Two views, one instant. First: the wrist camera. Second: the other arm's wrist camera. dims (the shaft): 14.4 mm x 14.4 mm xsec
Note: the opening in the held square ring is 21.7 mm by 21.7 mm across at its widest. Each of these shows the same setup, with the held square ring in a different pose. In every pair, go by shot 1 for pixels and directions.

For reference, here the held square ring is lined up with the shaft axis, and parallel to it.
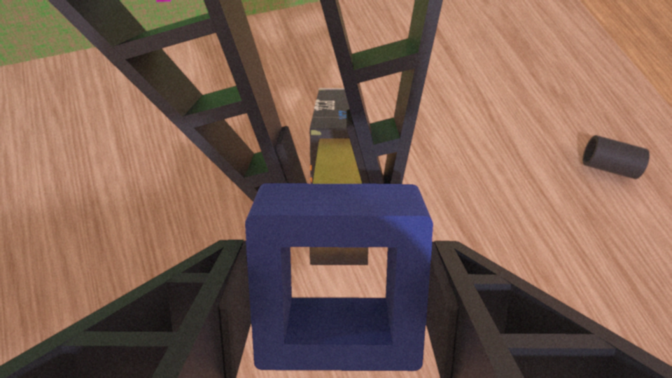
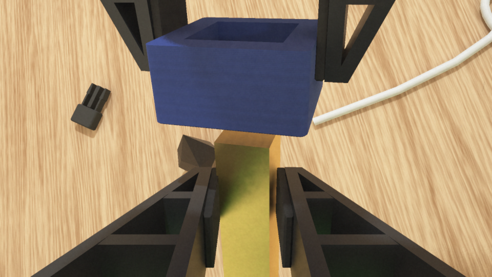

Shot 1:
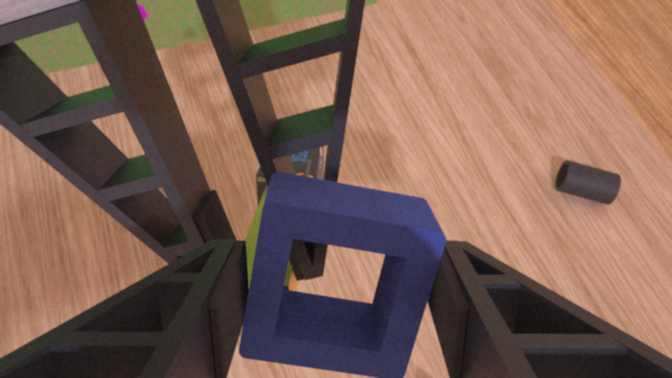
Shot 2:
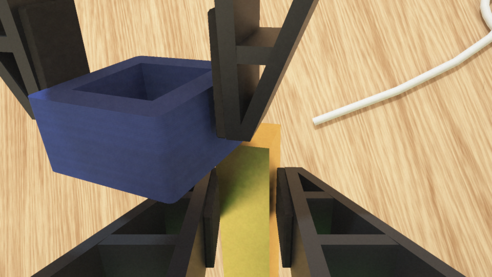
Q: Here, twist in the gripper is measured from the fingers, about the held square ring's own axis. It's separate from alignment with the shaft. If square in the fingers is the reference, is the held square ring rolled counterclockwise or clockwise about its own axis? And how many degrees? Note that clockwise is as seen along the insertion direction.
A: 11° clockwise
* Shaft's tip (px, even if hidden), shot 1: x=259, y=311
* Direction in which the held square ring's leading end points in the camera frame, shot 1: [-0.03, -0.35, 0.93]
